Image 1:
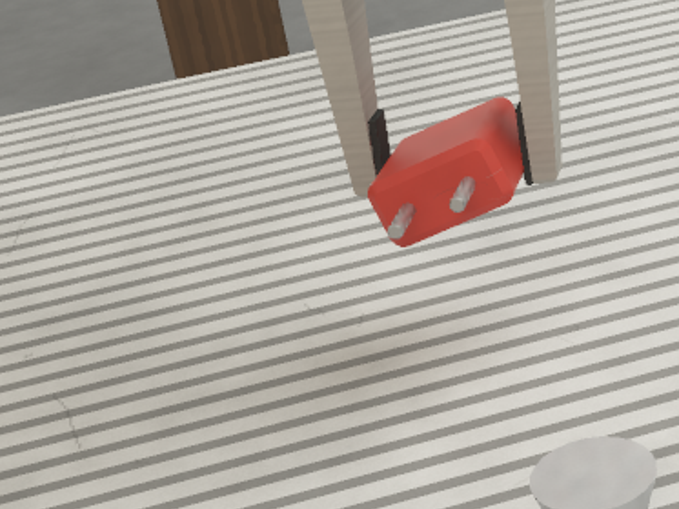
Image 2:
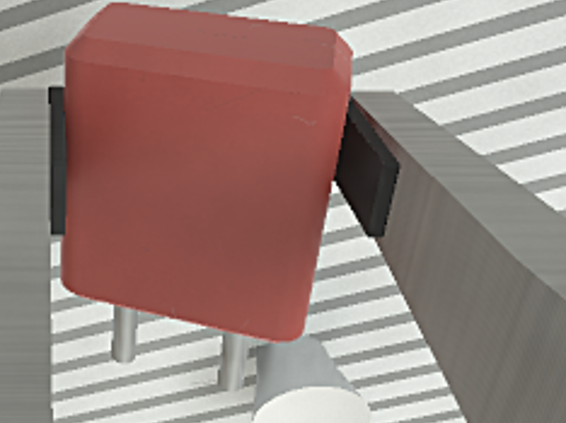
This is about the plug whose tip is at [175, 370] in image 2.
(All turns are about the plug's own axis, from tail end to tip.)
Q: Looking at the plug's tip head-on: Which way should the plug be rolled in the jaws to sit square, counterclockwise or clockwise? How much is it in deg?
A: 19° clockwise
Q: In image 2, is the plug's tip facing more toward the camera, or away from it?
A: Away
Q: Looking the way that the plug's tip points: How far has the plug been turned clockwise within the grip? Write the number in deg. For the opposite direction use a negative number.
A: 19
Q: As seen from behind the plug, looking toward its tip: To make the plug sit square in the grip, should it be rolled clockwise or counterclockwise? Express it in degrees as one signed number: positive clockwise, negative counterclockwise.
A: -19
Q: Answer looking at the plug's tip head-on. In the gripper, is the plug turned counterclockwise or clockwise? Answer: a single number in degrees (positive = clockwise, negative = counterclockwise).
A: -19
